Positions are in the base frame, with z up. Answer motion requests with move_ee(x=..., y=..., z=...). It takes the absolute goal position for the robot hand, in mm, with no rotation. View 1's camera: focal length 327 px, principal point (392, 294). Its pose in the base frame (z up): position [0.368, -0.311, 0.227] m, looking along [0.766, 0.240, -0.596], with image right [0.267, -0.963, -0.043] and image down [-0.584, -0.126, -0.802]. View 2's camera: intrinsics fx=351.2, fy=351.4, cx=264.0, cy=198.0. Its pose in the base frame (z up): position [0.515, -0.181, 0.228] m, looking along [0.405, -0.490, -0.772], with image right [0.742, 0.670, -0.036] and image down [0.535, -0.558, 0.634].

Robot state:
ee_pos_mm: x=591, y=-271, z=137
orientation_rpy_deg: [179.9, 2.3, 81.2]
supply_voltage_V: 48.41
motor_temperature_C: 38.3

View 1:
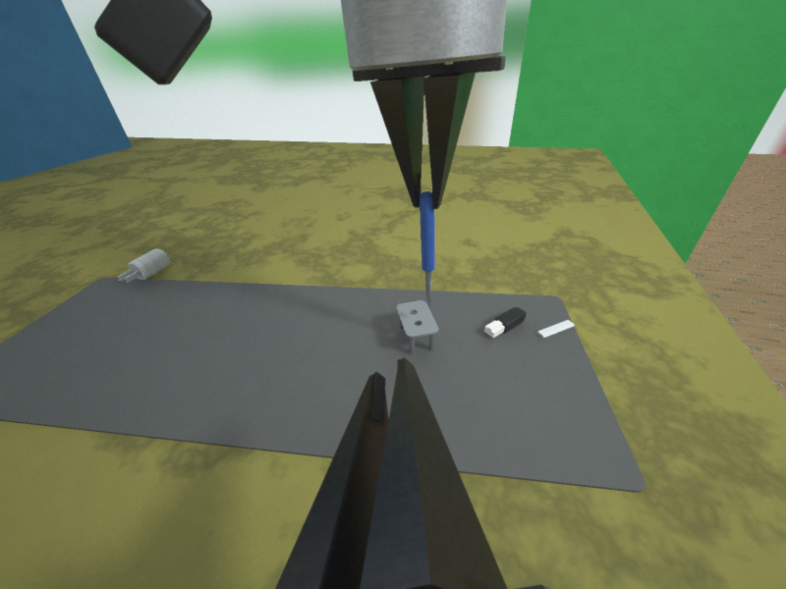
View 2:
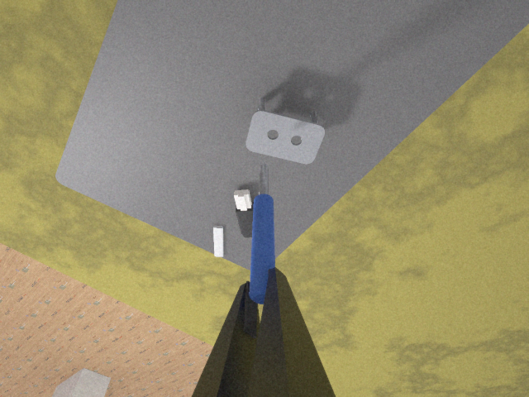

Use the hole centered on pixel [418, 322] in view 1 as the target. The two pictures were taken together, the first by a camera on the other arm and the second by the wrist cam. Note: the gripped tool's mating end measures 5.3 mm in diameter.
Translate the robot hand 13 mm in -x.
move_ee(x=578, y=-271, z=137)
